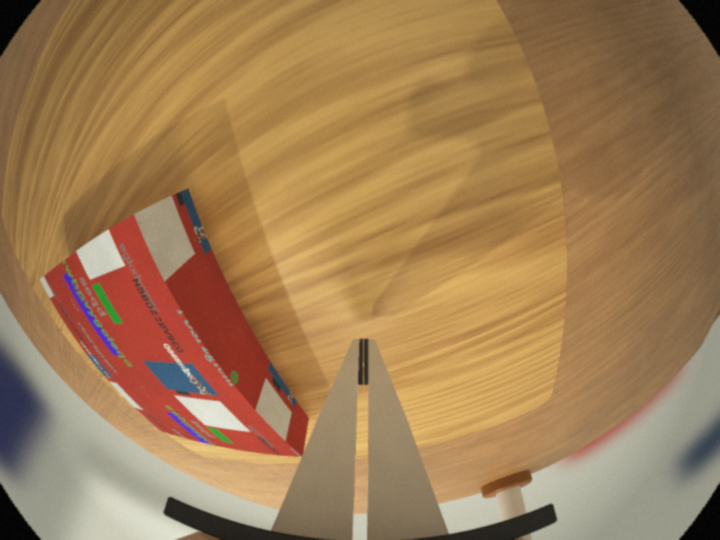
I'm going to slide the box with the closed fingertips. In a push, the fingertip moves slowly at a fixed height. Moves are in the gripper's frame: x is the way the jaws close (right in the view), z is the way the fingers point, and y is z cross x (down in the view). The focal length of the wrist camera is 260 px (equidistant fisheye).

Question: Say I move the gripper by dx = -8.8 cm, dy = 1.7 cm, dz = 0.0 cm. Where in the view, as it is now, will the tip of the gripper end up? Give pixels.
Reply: (187, 352)

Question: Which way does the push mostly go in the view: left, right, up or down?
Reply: left

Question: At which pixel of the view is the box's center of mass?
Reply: (158, 361)

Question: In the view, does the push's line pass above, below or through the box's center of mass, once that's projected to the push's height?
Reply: Through it

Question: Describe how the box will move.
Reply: It slides along with almost no turn.
